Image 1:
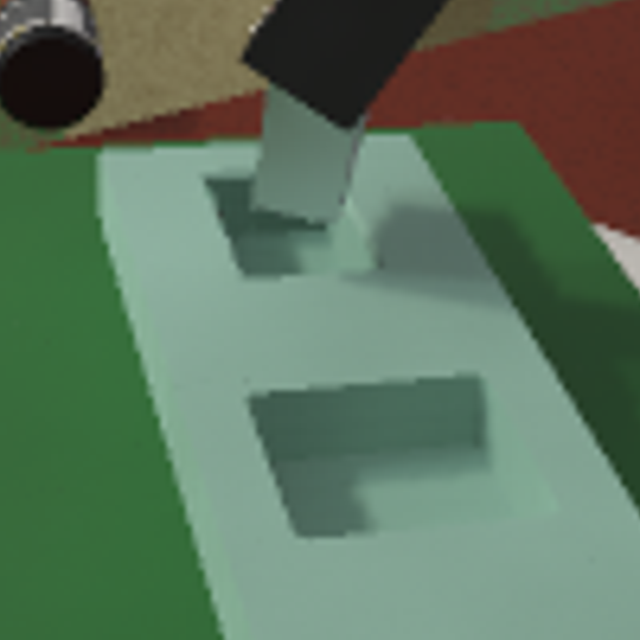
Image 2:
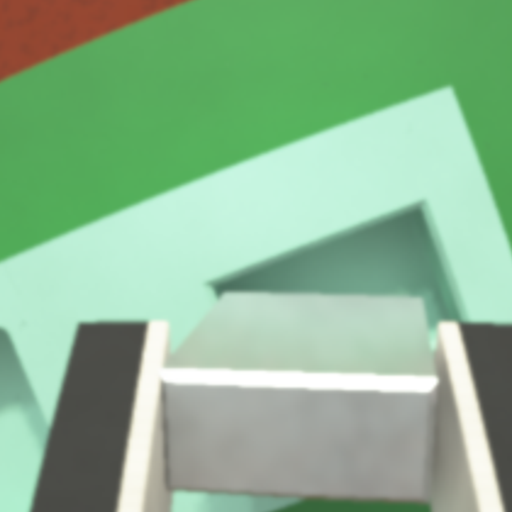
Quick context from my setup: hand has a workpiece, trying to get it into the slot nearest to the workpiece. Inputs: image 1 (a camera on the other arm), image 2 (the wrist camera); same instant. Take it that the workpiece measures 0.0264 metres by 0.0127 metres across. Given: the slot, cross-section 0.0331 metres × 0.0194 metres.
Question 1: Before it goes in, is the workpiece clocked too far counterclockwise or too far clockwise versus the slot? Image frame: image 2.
clockwise
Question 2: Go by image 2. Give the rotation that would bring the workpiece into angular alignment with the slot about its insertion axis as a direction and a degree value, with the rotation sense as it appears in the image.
anticlockwise 21.3 deg
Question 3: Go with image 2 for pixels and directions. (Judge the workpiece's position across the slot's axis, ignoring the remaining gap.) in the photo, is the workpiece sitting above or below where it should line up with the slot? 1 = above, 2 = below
2
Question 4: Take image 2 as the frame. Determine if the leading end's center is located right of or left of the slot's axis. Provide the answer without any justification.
left
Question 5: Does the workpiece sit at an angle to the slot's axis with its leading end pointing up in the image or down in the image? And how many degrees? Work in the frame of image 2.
up, 6.6 deg
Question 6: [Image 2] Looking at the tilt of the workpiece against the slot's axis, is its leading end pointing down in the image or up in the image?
up
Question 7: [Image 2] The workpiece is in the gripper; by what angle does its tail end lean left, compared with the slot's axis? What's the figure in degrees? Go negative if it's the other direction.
7.6
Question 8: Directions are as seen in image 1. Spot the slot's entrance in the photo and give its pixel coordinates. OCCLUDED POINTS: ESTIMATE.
x=289, y=218
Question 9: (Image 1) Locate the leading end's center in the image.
x=309, y=169
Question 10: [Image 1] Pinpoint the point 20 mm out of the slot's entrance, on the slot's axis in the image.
x=294, y=96
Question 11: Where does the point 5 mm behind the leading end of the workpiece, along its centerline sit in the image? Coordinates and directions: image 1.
x=313, y=141
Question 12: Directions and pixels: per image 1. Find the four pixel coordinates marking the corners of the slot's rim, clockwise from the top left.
x=206, y=174, x=328, y=167, x=379, y=266, x=247, y=276
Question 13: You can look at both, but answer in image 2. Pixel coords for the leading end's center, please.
x=322, y=339
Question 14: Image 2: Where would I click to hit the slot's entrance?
x=340, y=308
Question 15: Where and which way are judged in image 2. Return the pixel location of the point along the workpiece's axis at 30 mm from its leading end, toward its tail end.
x=301, y=414
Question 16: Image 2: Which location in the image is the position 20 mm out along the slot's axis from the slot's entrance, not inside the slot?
x=354, y=326
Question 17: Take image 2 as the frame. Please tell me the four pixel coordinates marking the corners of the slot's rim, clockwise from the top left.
x=211, y=287, x=422, y=206, x=466, y=329, x=259, y=408
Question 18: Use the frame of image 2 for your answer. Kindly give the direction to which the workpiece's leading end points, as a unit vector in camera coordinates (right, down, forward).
[0.13, -0.28, 0.95]
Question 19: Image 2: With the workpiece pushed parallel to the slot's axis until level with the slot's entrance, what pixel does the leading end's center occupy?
x=318, y=328
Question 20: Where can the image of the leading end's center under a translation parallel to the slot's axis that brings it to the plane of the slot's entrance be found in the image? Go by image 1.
x=306, y=230
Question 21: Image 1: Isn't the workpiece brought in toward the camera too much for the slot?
Yes
